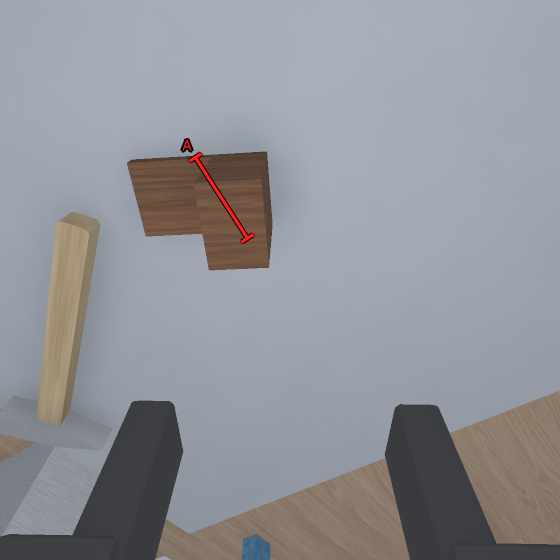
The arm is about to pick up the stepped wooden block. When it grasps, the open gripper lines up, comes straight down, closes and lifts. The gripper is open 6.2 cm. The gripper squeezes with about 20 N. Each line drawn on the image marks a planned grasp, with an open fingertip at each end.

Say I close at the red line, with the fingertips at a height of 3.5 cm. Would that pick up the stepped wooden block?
No
